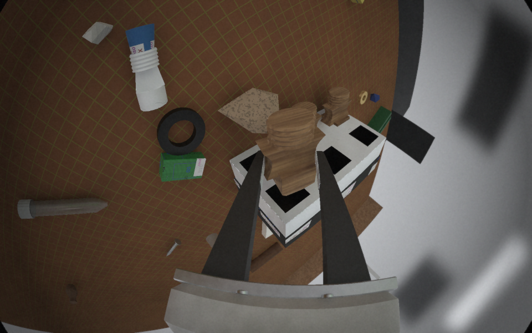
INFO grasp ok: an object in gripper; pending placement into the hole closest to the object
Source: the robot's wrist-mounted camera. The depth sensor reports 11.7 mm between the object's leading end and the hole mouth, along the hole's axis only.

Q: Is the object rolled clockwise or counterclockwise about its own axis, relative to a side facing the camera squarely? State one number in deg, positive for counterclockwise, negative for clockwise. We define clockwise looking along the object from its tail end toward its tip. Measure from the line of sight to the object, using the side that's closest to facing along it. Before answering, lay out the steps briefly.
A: Across its tip, its midline runs from [282, 189] to [298, 182]
Square to the camera, that would run from [281, 185] to [299, 185]
So it's rolled about 28° counterclockwise
So: 28
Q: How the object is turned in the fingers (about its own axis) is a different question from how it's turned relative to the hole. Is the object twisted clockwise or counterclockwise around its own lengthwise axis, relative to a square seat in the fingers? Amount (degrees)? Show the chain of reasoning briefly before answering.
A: Across its tip, its midline runs from [282, 189] to [298, 182]
Square in the fingers, that would run from [281, 185] to [299, 185]
So it's rolled about 28° counterclockwise
So: 28° counterclockwise
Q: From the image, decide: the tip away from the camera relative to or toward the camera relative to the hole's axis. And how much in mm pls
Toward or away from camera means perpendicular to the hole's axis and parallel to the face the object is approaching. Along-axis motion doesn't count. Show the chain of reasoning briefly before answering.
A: Tip at [290, 185], hole at [287, 192]
Gap along the axis ≈ 11.7 mm
Pushed straight in, it lands at [290, 193]
Its miss has a component of 0.6 px toward the camera
Scale that way ≈ 0.95 px/mm
Offset = 0.6 / 0.95 = 0.6 mm
So: 0.6 mm toward
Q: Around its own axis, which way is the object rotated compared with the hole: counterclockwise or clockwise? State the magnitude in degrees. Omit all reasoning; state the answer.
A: 14° clockwise
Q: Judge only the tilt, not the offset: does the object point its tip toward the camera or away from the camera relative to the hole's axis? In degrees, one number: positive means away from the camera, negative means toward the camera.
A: -3
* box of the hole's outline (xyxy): [265, 174, 310, 213]
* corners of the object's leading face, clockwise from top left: [278, 182], [294, 176], [302, 189], [286, 195]
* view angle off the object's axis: 38°
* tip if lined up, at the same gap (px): [287, 185]
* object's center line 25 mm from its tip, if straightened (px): [290, 166]
